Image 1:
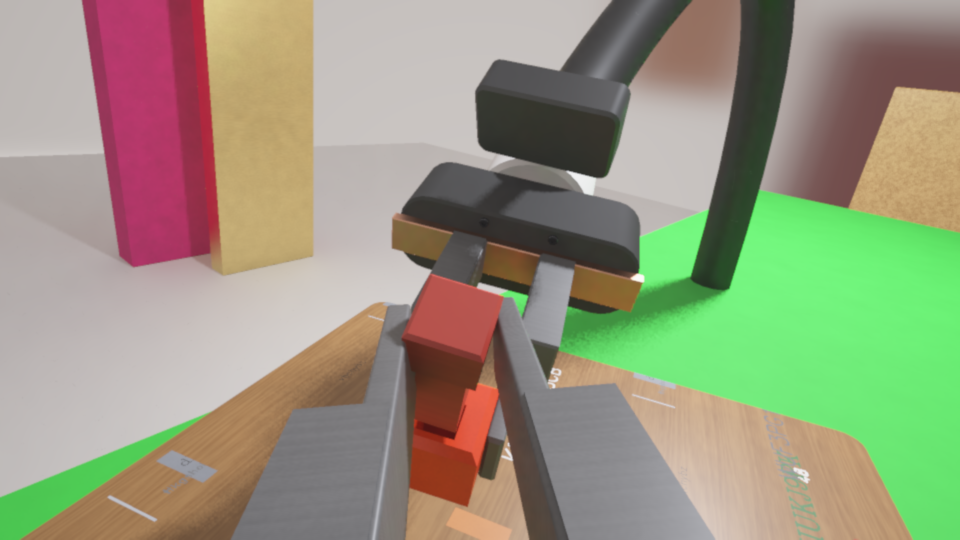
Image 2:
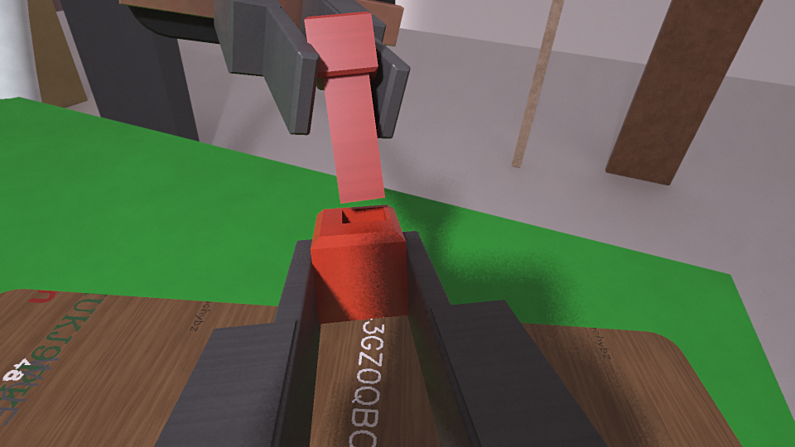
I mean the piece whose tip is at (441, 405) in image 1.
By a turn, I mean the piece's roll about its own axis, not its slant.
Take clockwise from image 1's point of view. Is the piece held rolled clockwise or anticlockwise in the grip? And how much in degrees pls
21.0 degrees clockwise

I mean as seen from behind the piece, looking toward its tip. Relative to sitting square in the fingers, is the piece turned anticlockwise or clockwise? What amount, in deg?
21.0 degrees clockwise
